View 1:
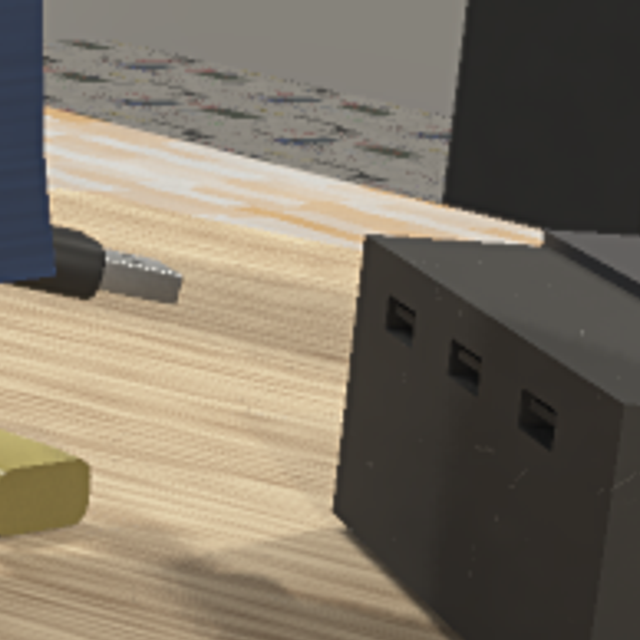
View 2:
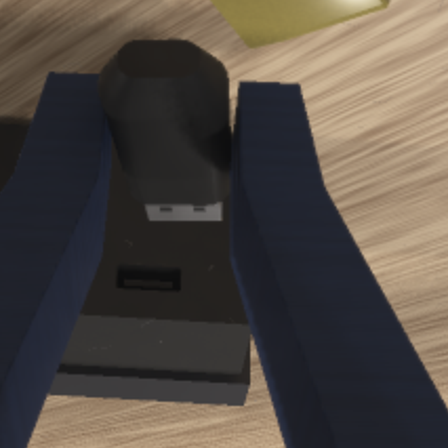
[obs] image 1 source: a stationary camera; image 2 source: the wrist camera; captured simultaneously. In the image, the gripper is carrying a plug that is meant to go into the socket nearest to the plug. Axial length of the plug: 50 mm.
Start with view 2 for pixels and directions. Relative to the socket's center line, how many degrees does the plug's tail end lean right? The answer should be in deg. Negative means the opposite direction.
-5

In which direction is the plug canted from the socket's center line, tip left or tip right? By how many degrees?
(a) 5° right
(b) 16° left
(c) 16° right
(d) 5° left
a

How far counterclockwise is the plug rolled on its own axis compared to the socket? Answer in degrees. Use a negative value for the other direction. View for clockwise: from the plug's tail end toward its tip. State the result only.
1

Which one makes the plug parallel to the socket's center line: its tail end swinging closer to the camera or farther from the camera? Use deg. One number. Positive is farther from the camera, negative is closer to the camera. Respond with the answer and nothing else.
9

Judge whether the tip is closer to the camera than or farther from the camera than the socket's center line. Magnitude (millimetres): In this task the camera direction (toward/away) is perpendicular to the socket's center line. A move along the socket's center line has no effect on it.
2.5 mm closer

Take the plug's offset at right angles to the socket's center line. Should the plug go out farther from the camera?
Yes
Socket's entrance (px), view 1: x=400, y=321
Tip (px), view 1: x=166, y=282
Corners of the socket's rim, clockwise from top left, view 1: x=388, y=293, x=416, y=313, x=411, y=349, x=384, y=329
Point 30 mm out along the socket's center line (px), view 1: x=195, y=309
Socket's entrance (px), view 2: x=148, y=277
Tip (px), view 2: x=185, y=208
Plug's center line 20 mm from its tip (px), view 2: x=176, y=160
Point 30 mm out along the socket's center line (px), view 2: x=148, y=202
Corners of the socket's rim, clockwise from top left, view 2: x=117, y=263, x=181, y=267, x=180, y=292, x=114, y=288
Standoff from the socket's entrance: 32.8 mm
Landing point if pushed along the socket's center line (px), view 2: x=179, y=290
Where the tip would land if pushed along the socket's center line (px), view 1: x=388, y=296

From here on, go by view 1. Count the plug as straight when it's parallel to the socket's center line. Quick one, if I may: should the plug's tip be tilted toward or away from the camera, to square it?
Toward

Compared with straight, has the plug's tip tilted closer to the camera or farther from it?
Farther from the camera.
